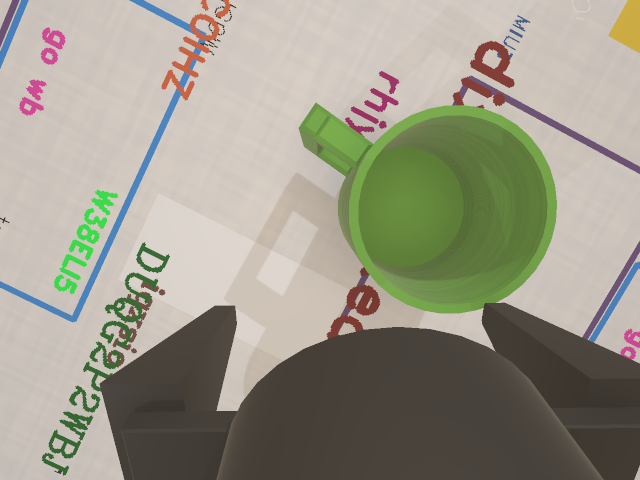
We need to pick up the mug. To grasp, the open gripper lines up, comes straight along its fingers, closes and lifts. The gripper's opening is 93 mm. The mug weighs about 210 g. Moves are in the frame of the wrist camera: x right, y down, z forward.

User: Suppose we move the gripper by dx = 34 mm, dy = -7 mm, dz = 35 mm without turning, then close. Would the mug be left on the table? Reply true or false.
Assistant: true
